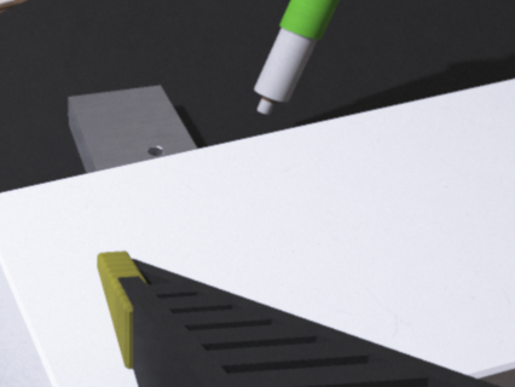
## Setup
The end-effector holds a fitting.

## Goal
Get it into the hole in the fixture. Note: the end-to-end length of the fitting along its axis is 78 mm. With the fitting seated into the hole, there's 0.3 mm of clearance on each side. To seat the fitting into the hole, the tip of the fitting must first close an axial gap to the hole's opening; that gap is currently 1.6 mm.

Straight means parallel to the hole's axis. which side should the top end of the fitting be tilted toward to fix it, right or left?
left
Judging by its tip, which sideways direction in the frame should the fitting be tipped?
Right
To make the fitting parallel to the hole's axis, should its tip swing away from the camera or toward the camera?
Away
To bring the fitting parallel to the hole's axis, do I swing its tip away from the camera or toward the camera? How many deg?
17° away
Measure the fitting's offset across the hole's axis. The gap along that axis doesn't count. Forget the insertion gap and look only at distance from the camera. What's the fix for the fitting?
Move it toward the camera.
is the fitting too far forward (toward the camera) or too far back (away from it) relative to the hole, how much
too far back, 23.9 mm
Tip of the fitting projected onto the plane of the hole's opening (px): (262, 116)
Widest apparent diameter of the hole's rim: 16 px
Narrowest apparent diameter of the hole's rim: 9 px
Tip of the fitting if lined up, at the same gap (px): (156, 146)
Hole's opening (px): (155, 151)
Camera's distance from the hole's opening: 24.3 cm
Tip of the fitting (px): (263, 111)
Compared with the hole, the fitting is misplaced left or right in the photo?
Right
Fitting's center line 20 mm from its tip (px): (291, 50)
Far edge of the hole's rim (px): (156, 146)
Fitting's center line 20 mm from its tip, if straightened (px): (272, 53)
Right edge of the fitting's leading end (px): (269, 114)
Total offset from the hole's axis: 38.0 mm
